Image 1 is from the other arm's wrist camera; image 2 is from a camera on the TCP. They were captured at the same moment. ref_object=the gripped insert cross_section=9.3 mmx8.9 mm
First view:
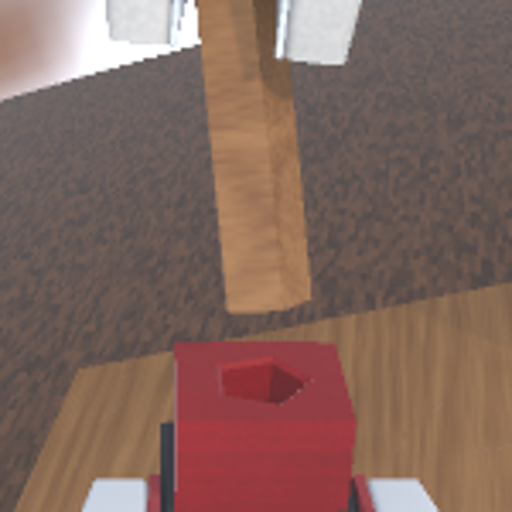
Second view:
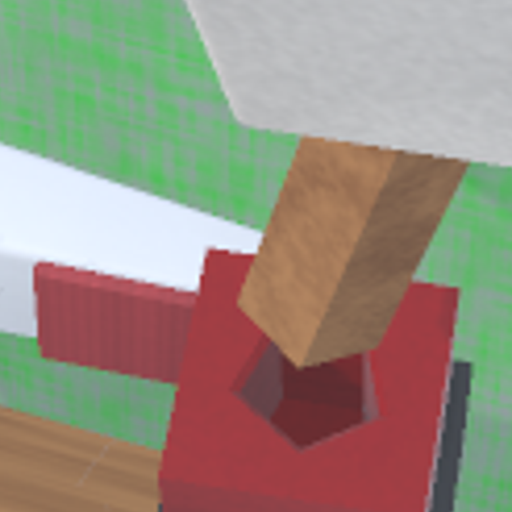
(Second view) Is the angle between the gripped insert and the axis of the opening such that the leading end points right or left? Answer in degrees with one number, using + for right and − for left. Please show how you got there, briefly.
Leading end at [310, 307]
10 mm back along its center line: [353, 210]
If it were straight, that would be at [309, 215]
The difference has a component of 44.4 px right
At about 16.8 px/mm, that's 44.4 / 16.8 = 2.6 mm
Its back end leans asin(2.6 / 10) = 15° that way, so its leading end points left
Answer: -15
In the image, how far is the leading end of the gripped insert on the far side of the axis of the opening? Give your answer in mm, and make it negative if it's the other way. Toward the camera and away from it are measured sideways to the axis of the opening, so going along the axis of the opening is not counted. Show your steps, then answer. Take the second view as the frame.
The second view: leading end at [310, 307], opening at [313, 380]
The first view: leading end at [264, 303], opening at [260, 379]
Let g be the gap along the axis, d the offset away from the second view's camera, and s the offset to the right in the second view
s ≈ -0.1 mm
In the second view it looks 4.6 mm out along the axis: 0.51 g + 0.86 d = 4.6
In the first view it looks 7.9 mm out along the axis: 0.88 g - 0.12 d + 0.46 s = 7.9
Solving: g = 9.0 mm, d = 0.0 mm
Answer: 0.0
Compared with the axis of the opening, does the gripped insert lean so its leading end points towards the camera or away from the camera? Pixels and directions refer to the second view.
towards
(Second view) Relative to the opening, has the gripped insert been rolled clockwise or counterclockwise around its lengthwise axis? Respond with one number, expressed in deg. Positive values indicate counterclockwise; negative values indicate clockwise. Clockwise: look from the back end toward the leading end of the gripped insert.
0
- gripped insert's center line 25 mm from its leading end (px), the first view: [241, 62]
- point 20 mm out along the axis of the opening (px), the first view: [268, 204]
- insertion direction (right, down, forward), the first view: [0.00, 0.90, 0.43]
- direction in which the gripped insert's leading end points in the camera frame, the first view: [0.11, 0.98, 0.19]
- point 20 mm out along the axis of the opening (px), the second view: [311, 204]
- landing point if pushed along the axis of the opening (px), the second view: [311, 380]
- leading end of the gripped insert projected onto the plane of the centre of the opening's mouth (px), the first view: [261, 379]
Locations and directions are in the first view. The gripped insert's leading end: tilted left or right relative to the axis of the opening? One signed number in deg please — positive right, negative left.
+8
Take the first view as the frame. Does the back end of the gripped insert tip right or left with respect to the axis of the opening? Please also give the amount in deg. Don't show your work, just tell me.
left, 8°
